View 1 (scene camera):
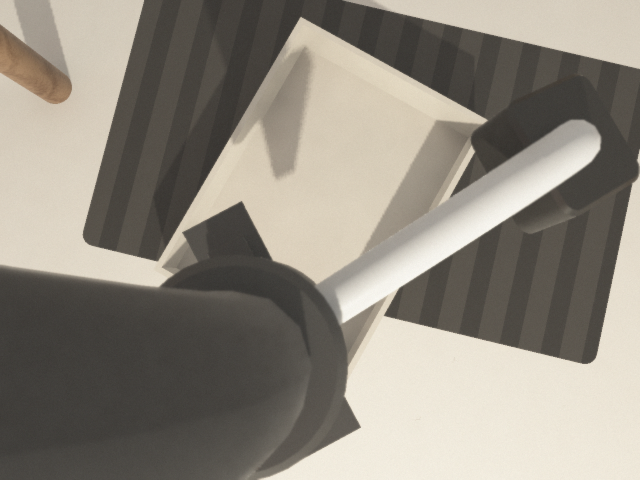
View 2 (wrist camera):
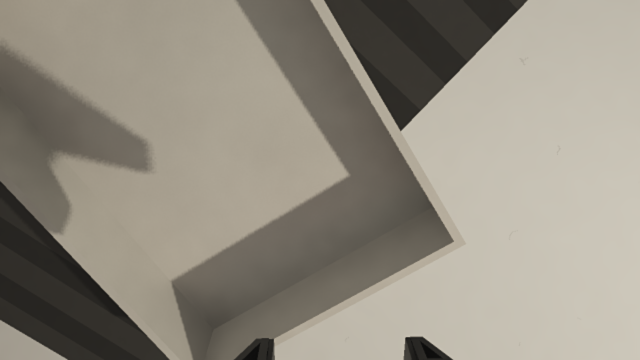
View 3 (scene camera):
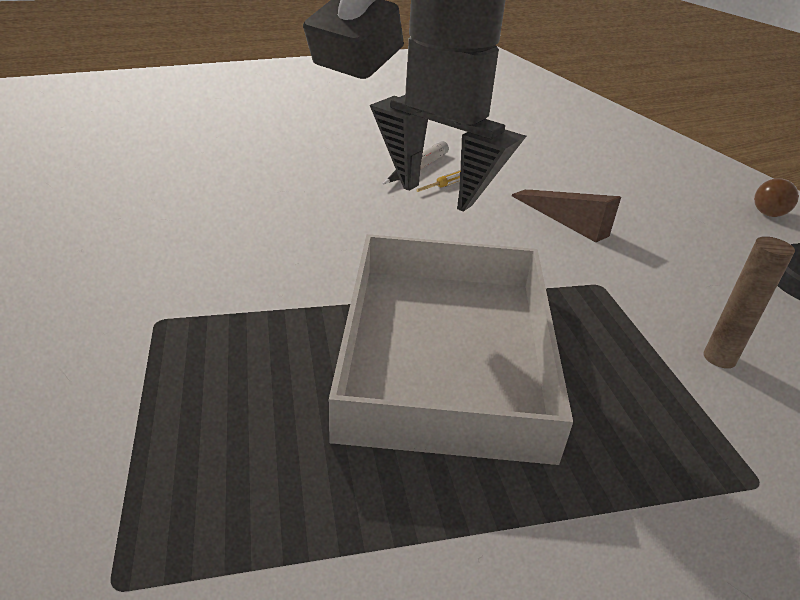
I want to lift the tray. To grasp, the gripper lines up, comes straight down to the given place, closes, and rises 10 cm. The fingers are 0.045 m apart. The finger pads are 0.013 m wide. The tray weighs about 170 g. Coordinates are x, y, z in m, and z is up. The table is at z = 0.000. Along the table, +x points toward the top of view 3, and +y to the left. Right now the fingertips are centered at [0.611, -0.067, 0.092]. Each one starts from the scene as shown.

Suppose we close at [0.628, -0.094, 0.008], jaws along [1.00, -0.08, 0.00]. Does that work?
Yes.

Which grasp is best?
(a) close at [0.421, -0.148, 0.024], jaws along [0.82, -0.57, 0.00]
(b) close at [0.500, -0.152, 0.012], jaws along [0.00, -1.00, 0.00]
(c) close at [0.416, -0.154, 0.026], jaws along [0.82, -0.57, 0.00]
(b)

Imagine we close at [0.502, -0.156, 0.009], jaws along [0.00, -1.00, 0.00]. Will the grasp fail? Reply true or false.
false

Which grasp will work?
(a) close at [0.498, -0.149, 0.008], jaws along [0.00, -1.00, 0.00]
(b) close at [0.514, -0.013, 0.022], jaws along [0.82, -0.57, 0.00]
(a)

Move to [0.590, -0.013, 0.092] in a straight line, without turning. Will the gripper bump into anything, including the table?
No

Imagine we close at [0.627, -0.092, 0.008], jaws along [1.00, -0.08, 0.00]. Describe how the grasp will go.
It's held firmly, and lifts cleanly.

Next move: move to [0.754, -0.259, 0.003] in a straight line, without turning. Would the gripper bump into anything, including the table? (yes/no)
yes

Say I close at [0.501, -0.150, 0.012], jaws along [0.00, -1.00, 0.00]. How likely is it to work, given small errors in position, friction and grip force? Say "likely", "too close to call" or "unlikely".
likely

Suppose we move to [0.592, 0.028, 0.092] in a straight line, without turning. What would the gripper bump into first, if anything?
Nothing
